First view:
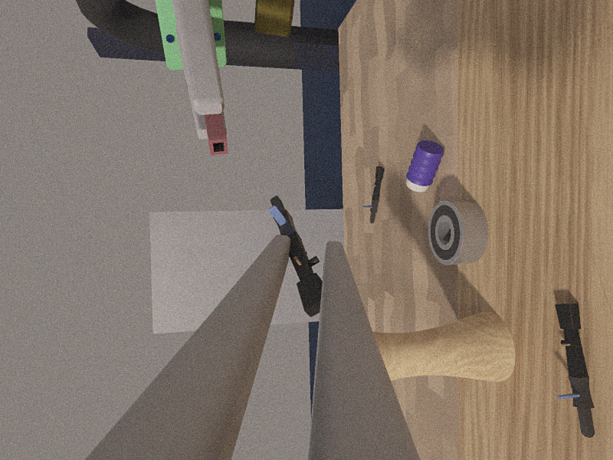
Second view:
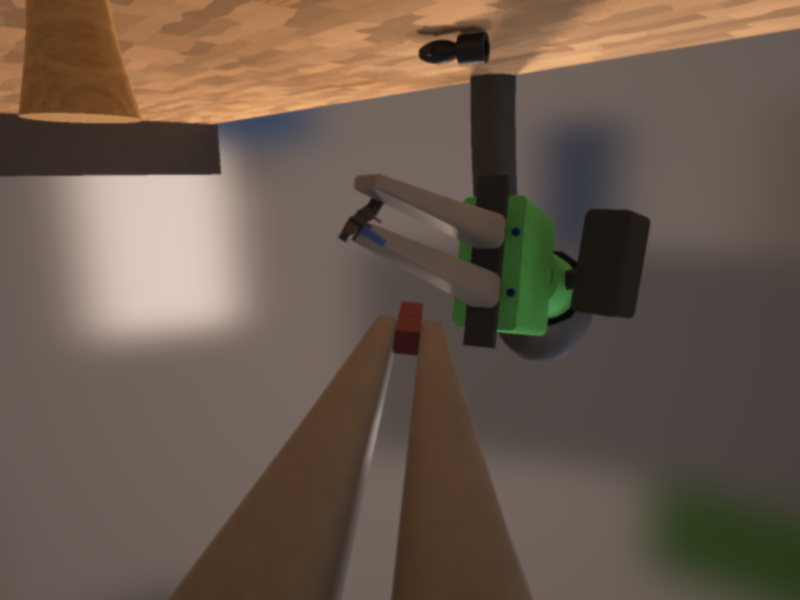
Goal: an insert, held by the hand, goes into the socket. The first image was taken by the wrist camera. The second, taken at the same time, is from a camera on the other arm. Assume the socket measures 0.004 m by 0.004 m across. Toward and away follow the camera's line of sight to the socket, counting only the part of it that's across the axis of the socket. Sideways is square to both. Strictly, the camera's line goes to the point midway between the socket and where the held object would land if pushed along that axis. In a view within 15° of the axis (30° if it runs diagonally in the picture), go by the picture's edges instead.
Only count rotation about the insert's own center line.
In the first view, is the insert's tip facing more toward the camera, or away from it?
away
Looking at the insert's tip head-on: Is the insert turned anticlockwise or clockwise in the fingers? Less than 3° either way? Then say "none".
clockwise
